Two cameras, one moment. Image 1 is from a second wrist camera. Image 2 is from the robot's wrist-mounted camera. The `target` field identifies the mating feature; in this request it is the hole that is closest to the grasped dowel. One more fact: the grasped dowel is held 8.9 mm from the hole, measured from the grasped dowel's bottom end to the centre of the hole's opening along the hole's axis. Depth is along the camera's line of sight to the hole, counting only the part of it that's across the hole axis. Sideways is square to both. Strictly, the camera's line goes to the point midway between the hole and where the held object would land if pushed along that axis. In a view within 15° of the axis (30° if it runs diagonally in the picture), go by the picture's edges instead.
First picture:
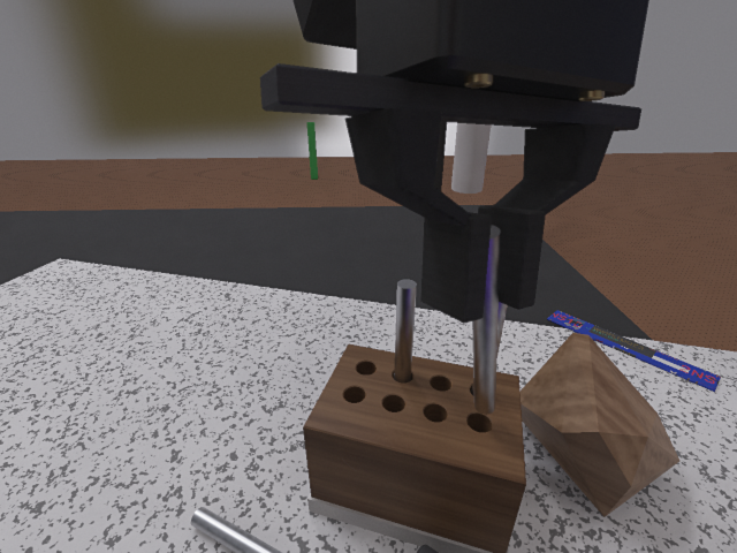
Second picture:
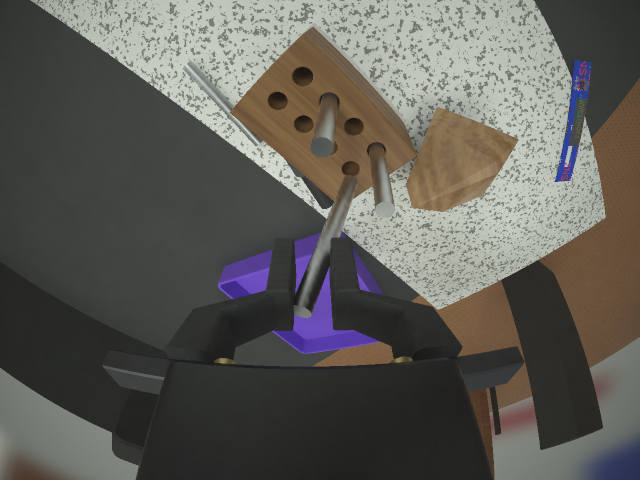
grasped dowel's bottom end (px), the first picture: [484, 405]
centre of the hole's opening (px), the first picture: [479, 421]
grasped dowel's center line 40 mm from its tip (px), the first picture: [485, 317]
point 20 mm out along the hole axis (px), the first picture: [487, 378]
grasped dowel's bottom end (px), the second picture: [350, 181]
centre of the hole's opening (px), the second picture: [350, 169]
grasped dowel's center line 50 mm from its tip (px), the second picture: [318, 267]
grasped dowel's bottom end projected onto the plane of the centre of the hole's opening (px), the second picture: [350, 171]
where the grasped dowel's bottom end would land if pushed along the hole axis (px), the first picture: [481, 424]
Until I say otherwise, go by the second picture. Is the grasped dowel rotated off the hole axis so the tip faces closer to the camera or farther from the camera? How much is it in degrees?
closer, 1.2°
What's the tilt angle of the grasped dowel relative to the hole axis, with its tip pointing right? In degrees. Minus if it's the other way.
12.1
